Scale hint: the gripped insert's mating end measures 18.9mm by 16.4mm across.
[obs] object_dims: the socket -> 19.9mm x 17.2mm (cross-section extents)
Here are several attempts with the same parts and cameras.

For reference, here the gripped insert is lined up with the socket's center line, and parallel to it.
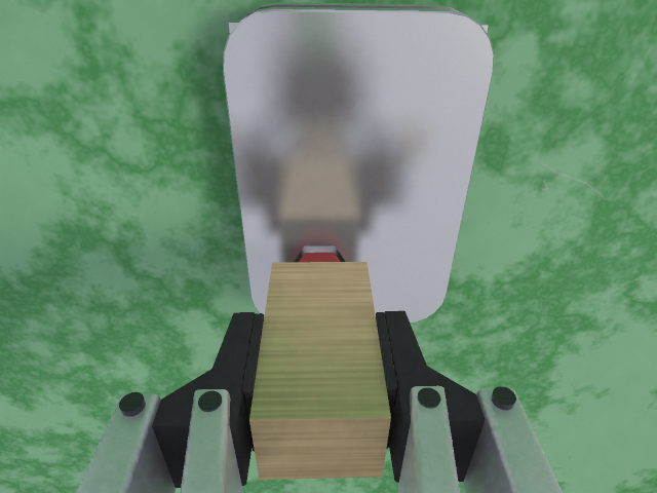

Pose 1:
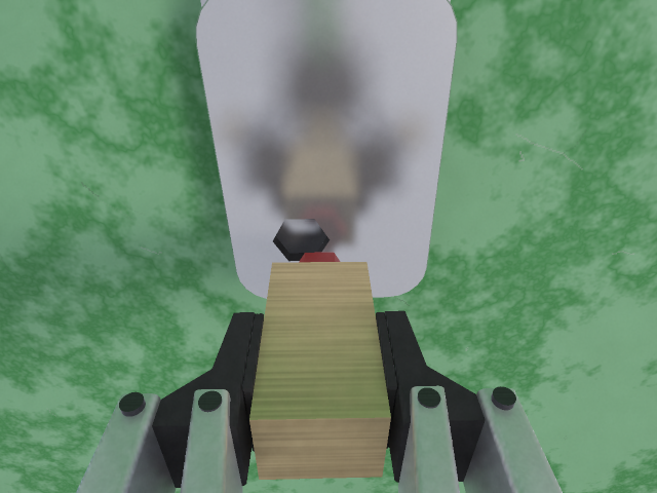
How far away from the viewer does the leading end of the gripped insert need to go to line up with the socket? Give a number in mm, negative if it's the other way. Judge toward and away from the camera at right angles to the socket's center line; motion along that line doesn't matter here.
-5

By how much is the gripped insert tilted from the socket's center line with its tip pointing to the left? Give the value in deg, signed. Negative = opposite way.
0.5

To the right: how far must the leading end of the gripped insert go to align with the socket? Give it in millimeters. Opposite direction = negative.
-7

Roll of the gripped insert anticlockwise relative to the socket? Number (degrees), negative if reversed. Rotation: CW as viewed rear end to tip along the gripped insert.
-1.6

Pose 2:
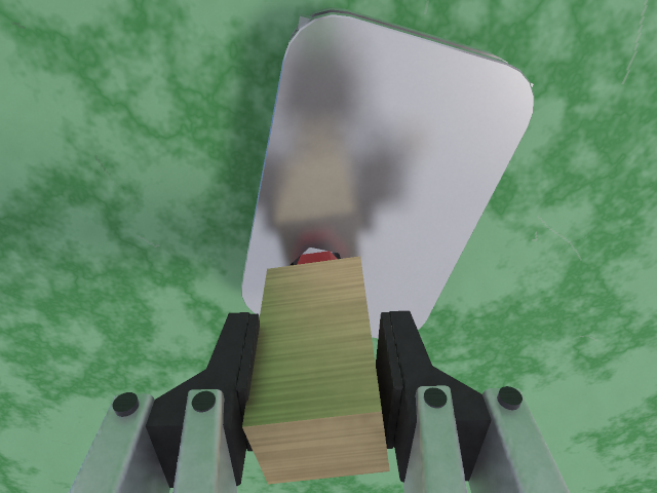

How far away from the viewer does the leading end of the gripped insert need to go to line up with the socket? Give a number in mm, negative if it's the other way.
2

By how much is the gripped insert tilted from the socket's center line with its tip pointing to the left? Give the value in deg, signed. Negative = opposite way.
0.0

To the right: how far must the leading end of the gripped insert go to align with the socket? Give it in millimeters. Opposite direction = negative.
0

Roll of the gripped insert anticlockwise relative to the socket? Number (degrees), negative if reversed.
23.1

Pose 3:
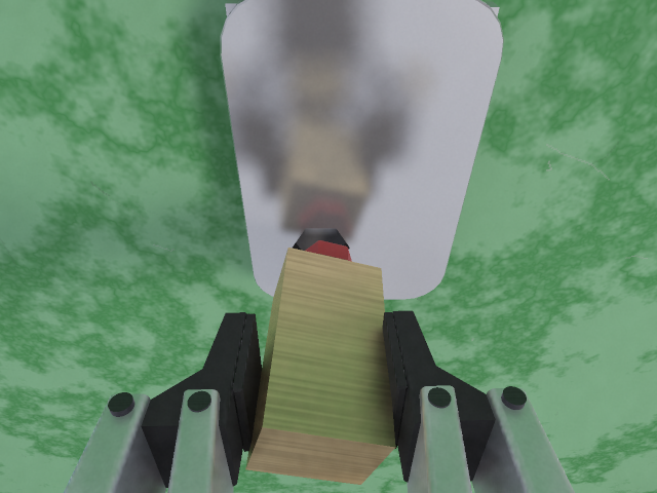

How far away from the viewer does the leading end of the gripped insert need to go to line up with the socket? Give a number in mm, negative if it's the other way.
1

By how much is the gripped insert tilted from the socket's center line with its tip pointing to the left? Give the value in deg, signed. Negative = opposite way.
-2.8

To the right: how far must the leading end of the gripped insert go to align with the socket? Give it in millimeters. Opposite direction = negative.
-2

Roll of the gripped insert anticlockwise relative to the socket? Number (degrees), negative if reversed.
-15.1

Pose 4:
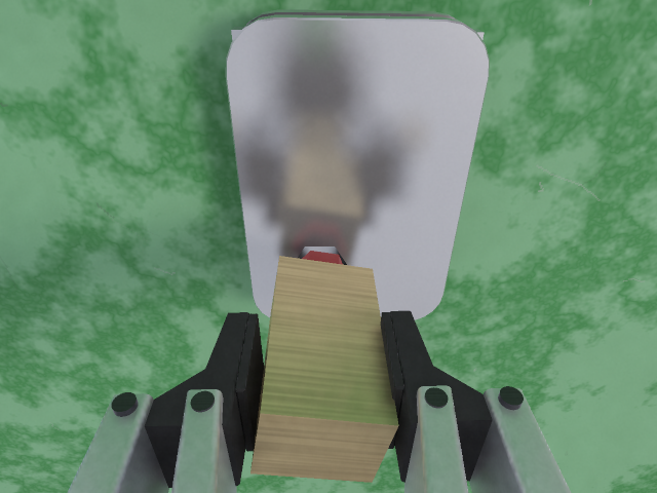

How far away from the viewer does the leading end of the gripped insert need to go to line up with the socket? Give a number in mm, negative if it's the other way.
2

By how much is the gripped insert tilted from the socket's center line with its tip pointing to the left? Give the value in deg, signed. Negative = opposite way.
0.0

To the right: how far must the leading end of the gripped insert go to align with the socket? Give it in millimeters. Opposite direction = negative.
0

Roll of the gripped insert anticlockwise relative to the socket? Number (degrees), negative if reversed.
-10.3

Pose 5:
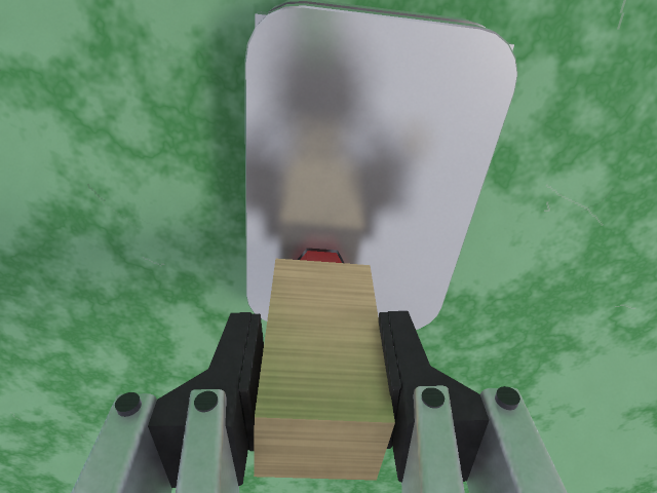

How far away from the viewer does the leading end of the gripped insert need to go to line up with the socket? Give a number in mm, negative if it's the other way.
0

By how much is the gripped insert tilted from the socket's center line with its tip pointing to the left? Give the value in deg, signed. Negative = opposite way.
0.0

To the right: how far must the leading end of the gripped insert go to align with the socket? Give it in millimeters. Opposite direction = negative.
0

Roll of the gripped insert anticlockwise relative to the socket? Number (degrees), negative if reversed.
0.0

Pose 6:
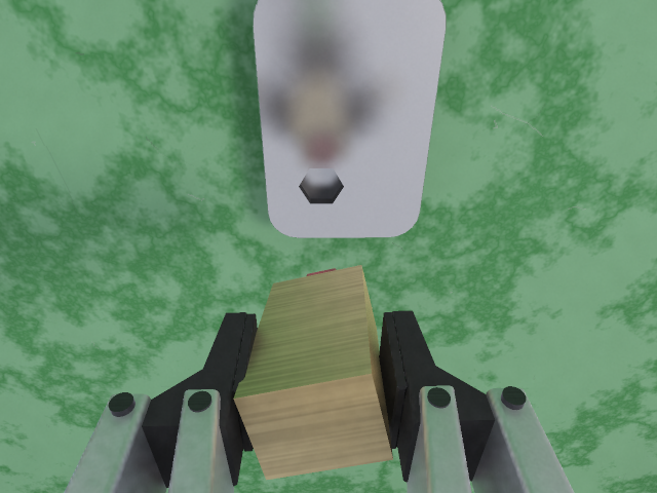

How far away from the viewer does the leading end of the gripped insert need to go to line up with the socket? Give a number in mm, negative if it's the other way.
-10

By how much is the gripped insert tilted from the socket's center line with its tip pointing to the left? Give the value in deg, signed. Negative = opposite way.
-2.9

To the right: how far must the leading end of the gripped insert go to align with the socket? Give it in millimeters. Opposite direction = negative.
-1

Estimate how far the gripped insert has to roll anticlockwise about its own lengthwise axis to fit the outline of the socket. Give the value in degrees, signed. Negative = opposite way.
-14.2

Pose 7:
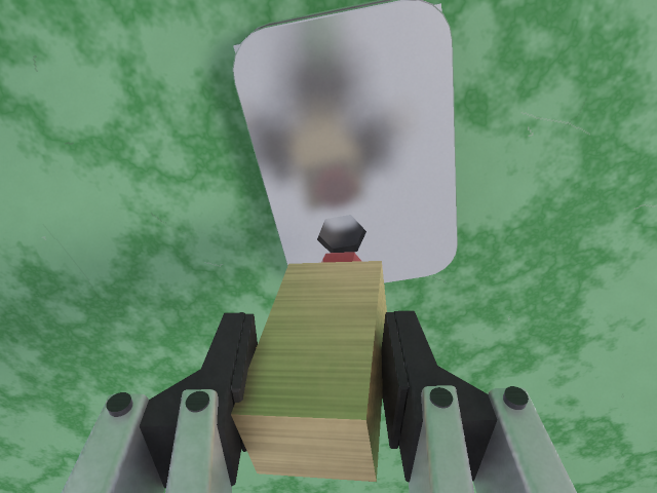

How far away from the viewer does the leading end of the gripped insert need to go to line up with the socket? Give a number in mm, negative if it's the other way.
4

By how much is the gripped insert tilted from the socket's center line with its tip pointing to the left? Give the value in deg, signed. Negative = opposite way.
-9.9

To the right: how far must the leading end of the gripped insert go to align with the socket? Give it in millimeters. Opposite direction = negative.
0

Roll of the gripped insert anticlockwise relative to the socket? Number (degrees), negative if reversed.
-1.9
